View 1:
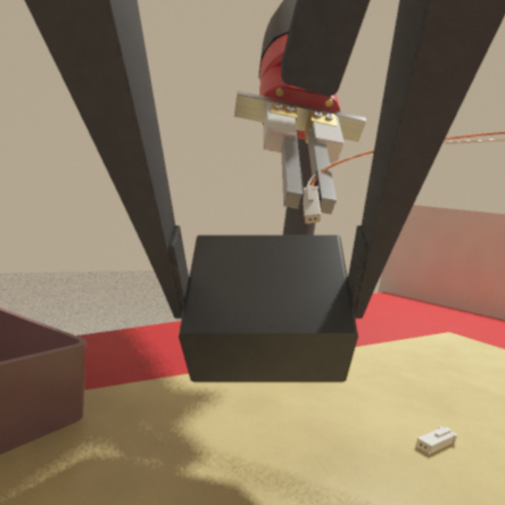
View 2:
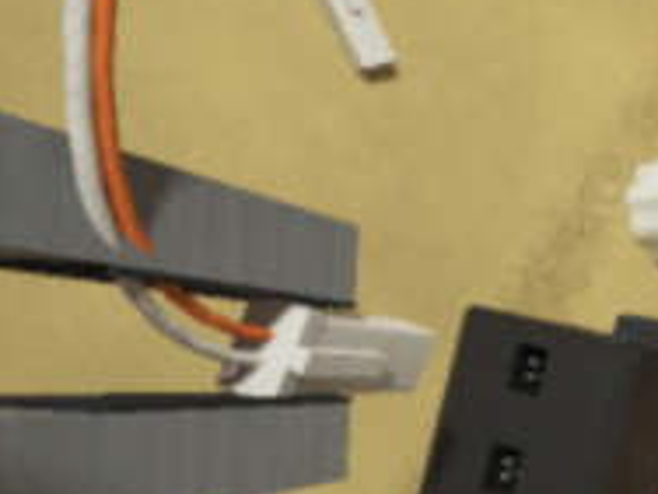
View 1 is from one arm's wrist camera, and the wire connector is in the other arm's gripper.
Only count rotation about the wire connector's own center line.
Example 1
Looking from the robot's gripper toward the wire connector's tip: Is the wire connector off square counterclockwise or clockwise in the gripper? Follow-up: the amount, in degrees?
19° clockwise
